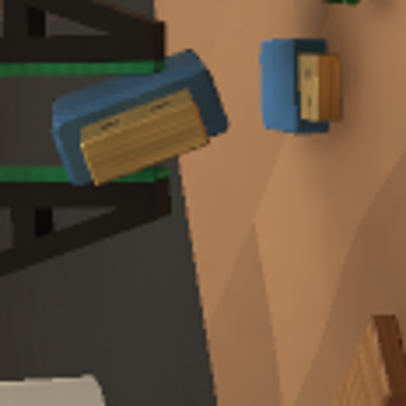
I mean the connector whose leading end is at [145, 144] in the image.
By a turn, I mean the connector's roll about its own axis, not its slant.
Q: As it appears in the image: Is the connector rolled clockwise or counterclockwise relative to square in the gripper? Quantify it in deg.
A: 19 degrees counterclockwise

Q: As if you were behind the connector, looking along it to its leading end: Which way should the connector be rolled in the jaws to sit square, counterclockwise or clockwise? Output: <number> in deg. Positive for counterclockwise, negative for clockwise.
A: 19

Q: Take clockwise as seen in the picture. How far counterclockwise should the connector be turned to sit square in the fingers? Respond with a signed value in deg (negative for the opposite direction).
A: -19

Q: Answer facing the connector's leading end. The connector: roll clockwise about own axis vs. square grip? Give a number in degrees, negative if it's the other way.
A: -19
